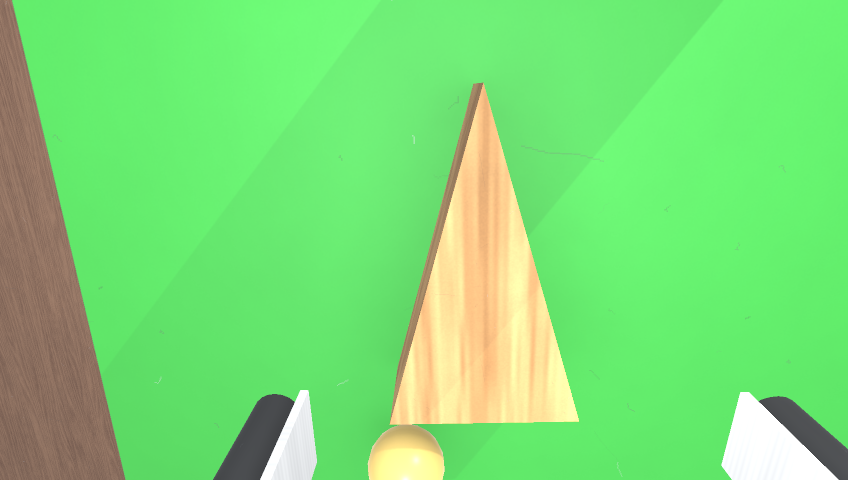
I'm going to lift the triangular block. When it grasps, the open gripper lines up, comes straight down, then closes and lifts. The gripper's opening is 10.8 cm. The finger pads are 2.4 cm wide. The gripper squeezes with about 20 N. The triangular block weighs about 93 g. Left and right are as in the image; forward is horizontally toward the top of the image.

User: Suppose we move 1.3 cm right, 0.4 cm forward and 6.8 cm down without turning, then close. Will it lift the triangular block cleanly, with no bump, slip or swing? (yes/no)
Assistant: yes
